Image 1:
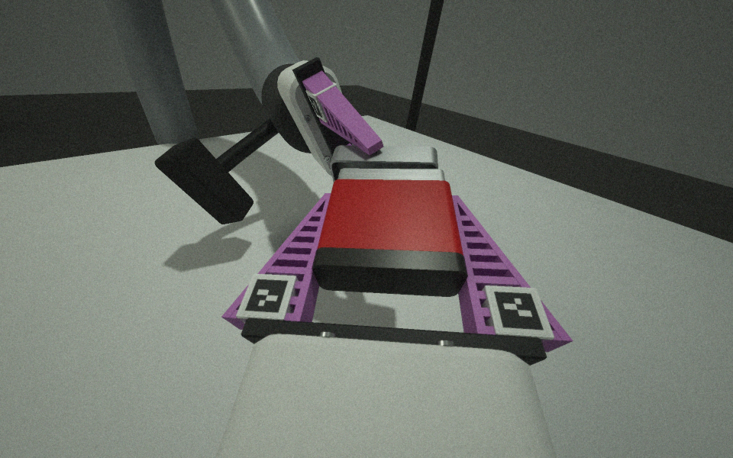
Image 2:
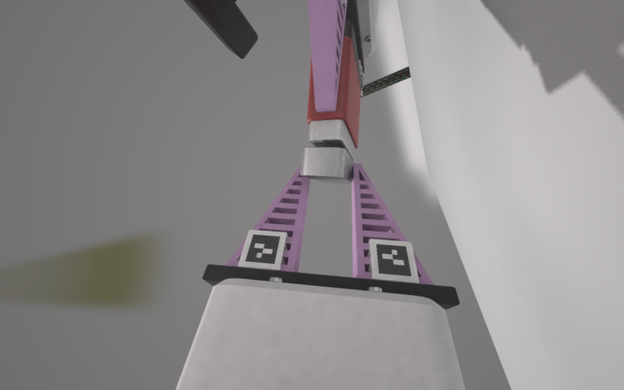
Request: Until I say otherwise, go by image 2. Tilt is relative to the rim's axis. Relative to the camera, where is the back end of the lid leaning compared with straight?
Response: Away from the camera
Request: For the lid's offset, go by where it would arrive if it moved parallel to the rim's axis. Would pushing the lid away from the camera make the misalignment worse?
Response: No
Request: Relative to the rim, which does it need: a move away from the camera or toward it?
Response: away
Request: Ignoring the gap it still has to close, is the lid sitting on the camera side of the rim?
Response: Yes
